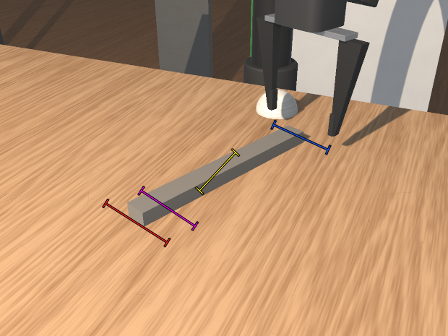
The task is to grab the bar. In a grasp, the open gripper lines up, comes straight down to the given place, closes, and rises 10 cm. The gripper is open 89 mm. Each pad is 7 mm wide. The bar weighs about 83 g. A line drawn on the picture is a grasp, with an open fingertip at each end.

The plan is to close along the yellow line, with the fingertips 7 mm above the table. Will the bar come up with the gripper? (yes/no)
no
